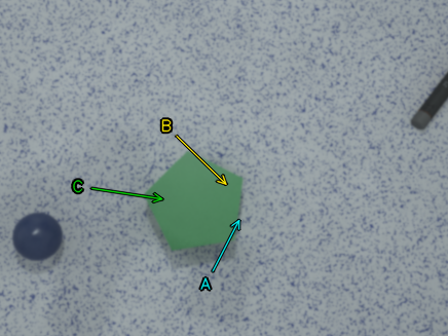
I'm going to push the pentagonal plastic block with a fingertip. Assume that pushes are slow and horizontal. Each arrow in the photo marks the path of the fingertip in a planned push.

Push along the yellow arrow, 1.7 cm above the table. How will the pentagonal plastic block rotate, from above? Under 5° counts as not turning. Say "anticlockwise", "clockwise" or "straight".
clockwise
